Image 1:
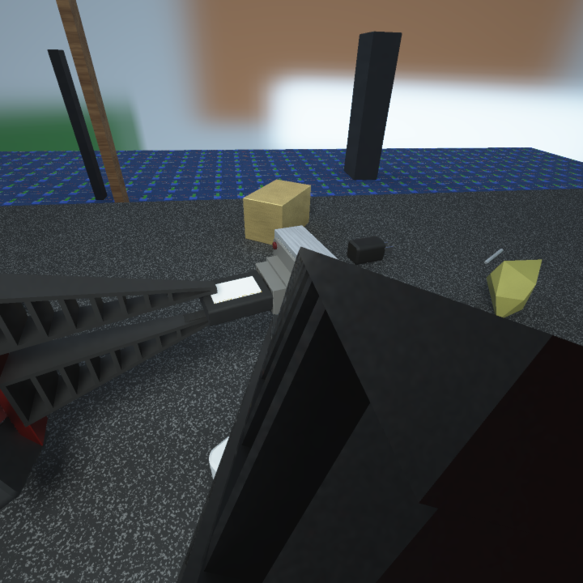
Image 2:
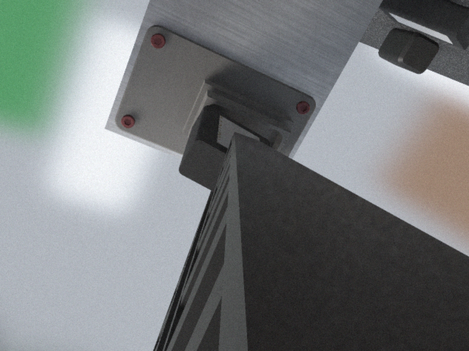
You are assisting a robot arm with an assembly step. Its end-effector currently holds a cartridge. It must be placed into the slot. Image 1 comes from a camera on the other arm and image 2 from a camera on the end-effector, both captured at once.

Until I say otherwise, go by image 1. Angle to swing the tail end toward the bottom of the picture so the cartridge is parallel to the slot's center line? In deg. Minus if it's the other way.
-2
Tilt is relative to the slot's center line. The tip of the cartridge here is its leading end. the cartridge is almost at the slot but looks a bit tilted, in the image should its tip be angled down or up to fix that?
its tip should be angled down.
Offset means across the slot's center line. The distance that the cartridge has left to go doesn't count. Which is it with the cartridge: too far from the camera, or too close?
Too close to the camera, 3.3 mm.
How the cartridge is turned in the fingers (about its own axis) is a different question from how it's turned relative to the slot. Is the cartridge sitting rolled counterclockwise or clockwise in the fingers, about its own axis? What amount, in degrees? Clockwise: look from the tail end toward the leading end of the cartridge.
Clockwise, 10°
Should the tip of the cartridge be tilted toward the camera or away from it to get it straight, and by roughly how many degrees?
Toward the camera, 3°
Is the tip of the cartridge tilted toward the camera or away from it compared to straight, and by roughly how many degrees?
Away from the camera, 3°
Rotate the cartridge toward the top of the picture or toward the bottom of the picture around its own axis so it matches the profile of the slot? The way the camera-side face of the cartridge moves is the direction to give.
Up
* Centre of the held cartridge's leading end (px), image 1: (264,289)
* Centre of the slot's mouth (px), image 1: (264,288)
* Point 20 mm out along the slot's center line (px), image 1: (234,294)
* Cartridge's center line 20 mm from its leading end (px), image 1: (234,296)
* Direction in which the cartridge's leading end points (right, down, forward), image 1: [0.90, -0.23, 0.37]
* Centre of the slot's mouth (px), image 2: (239,135)
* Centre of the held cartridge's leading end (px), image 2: (231,136)
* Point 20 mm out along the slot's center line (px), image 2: (243,155)
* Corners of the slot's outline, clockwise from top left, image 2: (209,101), (285,134), (267,167), (193,136)
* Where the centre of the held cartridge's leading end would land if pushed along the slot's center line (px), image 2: (230,135)
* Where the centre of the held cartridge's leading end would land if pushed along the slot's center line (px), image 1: (265,289)
